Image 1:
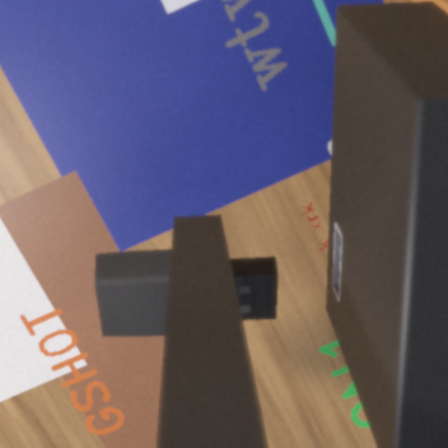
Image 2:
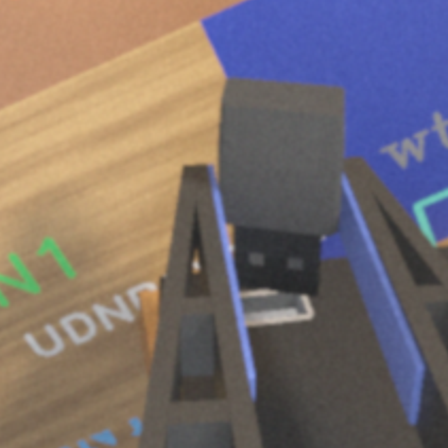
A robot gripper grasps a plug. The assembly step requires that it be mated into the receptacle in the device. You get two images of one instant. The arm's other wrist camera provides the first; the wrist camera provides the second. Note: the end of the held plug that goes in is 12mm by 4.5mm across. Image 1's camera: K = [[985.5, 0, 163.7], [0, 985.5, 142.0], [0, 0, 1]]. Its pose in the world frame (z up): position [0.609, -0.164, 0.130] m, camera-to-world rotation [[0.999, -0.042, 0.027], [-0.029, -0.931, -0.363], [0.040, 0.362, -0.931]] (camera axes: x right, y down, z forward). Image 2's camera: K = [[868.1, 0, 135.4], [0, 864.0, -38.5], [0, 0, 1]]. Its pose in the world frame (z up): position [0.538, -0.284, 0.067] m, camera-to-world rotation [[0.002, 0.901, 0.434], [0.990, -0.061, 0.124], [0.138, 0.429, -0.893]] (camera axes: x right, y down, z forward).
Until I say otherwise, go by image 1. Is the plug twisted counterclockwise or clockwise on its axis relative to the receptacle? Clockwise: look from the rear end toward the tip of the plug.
Clockwise

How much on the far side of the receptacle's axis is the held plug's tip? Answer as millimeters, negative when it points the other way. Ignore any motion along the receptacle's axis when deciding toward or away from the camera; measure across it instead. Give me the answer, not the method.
-5.0

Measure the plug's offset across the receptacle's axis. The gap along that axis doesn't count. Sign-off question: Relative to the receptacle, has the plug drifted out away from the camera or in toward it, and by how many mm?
In toward the camera, 5.0 mm

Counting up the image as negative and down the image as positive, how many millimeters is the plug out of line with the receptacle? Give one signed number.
+4.1 mm

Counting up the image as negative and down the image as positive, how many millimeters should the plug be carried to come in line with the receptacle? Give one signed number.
-4.1 mm

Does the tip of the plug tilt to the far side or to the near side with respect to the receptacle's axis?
Near side

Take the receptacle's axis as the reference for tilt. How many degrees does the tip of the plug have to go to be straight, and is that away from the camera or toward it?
3°, away from the camera

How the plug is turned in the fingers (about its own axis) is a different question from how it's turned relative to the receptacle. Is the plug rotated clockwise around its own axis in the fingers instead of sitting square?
Yes

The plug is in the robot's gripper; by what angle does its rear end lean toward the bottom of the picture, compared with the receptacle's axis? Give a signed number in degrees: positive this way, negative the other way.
0

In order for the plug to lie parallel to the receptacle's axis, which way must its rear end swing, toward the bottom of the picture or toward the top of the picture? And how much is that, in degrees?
0°
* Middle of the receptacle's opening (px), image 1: (337, 262)
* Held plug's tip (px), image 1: (276, 288)
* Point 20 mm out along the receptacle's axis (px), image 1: (227, 267)
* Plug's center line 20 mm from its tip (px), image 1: (162, 293)
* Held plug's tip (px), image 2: (275, 281)
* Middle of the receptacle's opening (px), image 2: (265, 306)
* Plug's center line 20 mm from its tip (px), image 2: (280, 166)
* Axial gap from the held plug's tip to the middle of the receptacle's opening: 12.0 mm
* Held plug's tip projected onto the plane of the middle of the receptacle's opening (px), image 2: (270, 341)
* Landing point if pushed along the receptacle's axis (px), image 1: (344, 285)

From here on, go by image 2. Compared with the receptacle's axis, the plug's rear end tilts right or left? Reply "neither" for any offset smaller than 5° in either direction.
neither

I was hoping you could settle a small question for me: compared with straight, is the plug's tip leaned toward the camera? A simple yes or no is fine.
Yes

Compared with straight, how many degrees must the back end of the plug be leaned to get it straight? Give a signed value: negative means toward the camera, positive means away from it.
-2°
